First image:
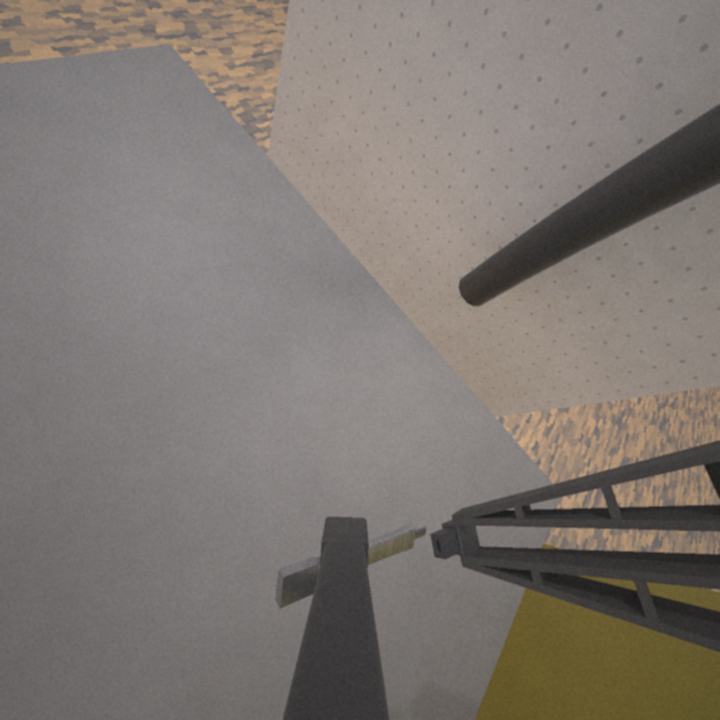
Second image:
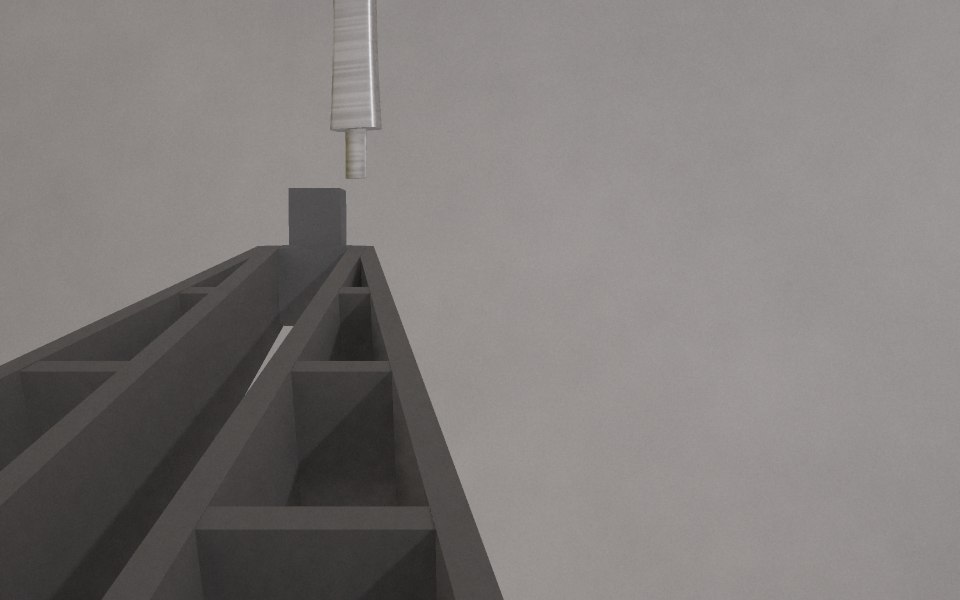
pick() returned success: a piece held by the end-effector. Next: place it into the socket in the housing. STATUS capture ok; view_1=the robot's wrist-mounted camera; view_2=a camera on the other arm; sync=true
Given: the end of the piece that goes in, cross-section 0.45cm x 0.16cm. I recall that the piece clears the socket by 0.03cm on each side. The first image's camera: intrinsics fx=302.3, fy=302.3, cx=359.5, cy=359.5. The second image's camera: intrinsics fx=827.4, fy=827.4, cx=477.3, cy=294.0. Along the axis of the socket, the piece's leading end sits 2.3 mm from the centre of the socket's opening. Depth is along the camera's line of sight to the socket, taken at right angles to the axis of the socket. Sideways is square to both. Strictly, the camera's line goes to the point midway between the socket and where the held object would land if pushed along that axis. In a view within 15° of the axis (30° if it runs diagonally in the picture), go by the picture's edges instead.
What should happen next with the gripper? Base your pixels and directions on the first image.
Roll the piece 24° anticlockwise, as seen from its back end. Shift the piece 7.2 mm toward the bottom of the picture and 1.3 mm nearer to the camera. Then push it straight in.

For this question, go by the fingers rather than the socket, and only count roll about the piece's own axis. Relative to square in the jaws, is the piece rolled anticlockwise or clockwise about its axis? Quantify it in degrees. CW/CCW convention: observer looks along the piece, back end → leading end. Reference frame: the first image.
Hard to tell from this view: probably between 7° clockwise and 25° anticlockwise. I'd look again from closer, or from another side.
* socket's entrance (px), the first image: x=437, y=546
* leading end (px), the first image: x=424, y=530
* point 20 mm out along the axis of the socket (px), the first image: x=405, y=561
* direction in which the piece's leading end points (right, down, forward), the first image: [0.79, 0.08, 0.61]
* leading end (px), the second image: x=356, y=178
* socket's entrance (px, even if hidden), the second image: x=317, y=189
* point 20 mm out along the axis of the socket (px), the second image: x=316, y=75
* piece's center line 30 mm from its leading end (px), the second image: x=354, y=11
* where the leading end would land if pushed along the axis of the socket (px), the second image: x=356, y=190
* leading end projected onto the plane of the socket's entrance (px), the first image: x=428, y=529
